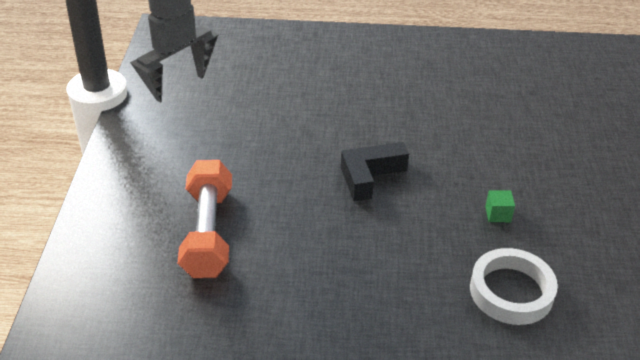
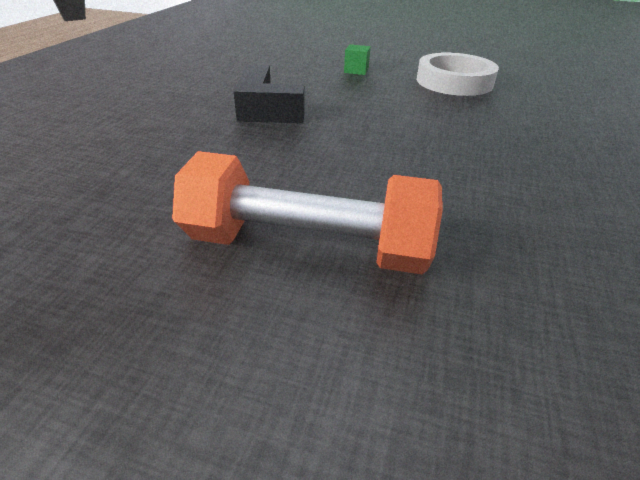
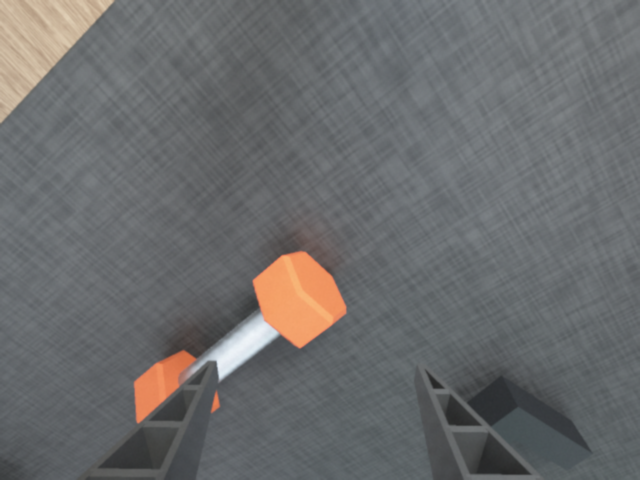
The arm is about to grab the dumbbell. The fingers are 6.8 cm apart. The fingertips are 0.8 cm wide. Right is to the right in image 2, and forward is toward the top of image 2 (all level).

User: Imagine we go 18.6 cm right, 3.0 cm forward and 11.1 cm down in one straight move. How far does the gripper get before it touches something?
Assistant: About 18.7 cm
